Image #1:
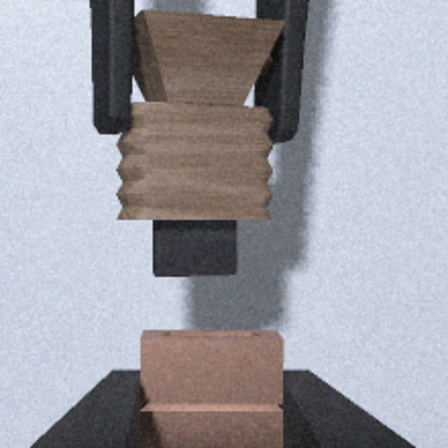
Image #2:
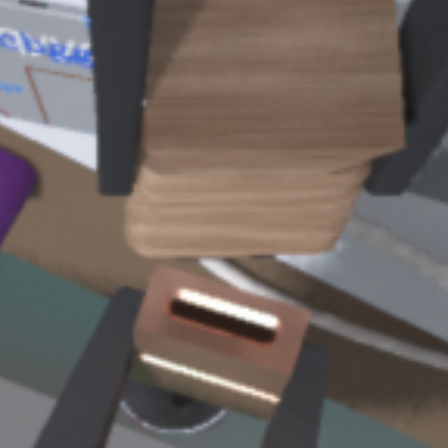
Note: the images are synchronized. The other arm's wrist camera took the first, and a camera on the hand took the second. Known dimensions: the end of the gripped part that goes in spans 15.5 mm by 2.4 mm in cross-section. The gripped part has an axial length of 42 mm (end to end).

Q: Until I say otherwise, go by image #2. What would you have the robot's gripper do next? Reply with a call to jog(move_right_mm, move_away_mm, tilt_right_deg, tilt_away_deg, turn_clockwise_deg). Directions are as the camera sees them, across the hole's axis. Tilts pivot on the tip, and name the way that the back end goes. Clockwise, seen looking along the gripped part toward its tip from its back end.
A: jog(2.1, -5.5, 0, 0, 19)
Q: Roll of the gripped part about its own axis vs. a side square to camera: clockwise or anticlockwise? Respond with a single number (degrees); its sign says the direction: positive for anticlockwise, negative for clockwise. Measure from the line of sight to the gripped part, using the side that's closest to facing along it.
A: 14
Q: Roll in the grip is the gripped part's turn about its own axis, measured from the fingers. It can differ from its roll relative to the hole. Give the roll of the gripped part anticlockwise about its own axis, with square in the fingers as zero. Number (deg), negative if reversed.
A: 0
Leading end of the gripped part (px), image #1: [195, 275]
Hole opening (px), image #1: [210, 334]
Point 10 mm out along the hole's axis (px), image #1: [211, 274]
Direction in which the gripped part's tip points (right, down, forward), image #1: [0.00, 1.00, 0.06]
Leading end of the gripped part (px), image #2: [224, 250]
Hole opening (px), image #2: [223, 318]
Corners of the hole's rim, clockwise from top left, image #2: [173, 292], [279, 325], [272, 344], [167, 311]
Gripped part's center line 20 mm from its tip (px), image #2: [242, 175]
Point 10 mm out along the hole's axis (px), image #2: [230, 290]
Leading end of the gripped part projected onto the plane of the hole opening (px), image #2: [217, 279]
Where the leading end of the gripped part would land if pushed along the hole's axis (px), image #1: [195, 329]
